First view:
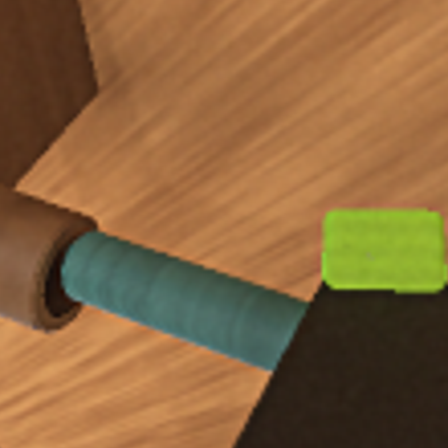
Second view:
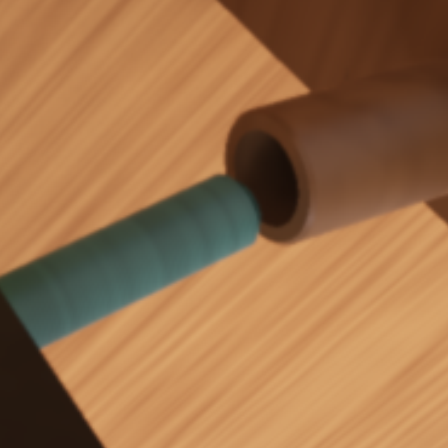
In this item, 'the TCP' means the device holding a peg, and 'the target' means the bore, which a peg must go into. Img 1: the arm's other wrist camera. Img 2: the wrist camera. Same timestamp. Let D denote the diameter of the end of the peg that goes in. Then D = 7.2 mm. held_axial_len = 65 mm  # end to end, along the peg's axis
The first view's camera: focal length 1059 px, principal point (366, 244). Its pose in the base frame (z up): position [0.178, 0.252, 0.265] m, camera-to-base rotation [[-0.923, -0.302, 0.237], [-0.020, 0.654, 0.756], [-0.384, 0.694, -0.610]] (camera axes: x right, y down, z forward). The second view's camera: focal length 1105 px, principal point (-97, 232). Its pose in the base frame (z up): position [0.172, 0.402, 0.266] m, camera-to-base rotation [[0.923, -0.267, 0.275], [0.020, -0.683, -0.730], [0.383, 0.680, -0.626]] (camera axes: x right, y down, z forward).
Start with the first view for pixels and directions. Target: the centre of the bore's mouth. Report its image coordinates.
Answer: (70, 275)
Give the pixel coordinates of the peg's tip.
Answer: (78, 262)
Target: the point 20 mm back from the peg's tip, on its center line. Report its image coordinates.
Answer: (251, 323)
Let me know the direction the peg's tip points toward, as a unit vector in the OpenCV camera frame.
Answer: [-0.89, -0.27, 0.37]
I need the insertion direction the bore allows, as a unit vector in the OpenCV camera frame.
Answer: [-0.92, -0.30, 0.24]
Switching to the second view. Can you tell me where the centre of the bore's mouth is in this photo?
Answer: (264, 178)
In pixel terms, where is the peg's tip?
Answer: (242, 205)
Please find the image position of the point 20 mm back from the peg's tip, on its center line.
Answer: (51, 297)
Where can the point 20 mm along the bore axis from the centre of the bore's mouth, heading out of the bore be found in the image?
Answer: (65, 239)
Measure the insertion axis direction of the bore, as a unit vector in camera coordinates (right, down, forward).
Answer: [0.92, -0.27, 0.28]
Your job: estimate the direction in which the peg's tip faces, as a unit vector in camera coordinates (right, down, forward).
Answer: [0.89, -0.40, 0.23]
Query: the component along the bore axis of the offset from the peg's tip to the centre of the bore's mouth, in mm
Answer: 1.6 mm
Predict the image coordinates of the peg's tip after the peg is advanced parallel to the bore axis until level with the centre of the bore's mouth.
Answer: (257, 200)
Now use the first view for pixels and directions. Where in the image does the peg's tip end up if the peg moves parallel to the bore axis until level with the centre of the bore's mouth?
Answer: (65, 257)
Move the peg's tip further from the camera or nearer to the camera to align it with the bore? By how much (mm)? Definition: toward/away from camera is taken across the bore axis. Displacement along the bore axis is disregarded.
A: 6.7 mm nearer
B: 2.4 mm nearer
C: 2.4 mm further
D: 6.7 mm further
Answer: C
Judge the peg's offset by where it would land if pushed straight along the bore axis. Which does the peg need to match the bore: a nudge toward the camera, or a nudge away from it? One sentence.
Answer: It needs a nudge away from the camera.
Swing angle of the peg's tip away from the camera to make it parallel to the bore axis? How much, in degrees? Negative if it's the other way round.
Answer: -8
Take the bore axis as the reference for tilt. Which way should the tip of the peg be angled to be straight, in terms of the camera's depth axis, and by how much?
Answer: Toward the camera, 8°
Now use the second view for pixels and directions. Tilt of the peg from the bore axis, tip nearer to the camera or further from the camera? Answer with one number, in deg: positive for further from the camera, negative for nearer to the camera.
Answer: -3
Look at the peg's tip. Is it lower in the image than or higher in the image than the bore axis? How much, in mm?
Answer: Lower, 1.7 mm
